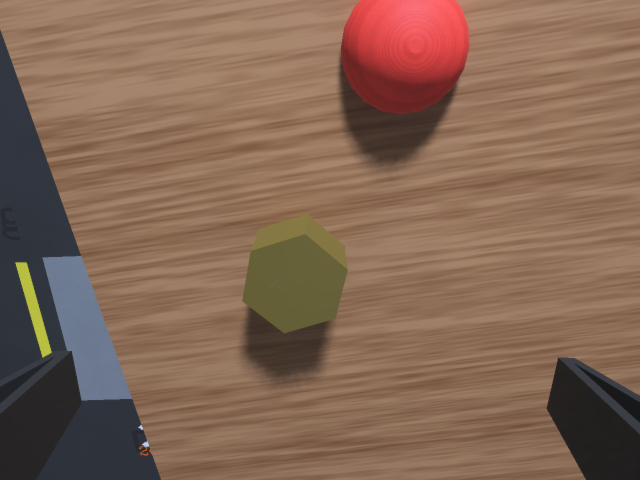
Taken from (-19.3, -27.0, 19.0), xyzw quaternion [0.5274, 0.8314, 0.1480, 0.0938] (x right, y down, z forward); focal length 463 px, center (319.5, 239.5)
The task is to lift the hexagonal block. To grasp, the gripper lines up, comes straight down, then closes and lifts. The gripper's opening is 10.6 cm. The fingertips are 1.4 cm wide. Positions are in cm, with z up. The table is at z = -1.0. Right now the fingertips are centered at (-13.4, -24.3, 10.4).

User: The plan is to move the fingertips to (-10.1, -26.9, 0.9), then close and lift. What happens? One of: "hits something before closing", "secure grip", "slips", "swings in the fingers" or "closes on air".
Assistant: secure grip
